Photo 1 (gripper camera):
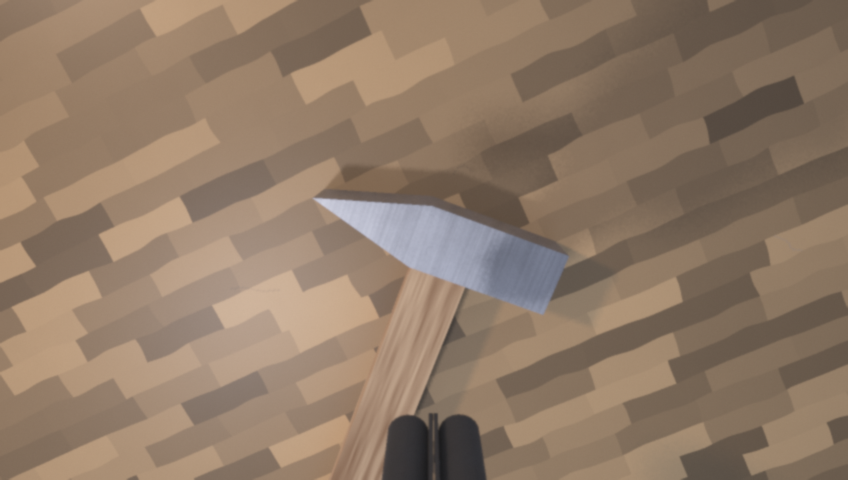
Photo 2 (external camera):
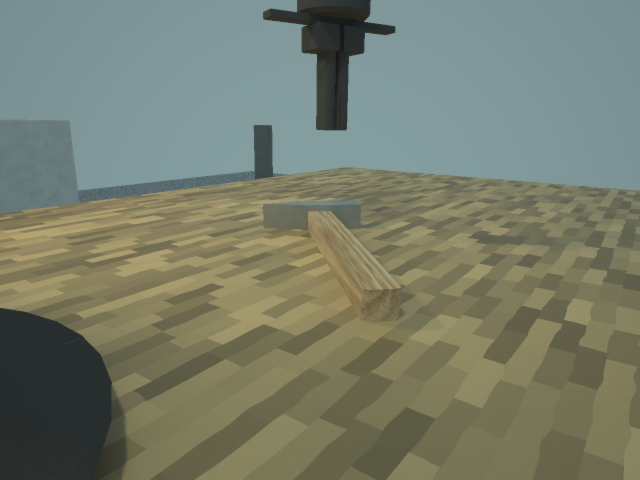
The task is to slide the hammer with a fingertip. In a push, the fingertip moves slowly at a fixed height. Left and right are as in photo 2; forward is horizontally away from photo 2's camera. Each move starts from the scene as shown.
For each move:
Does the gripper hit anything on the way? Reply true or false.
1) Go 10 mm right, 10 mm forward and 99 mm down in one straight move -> true
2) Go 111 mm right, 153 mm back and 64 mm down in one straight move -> false
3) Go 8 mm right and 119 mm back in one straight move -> false
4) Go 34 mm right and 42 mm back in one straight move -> false
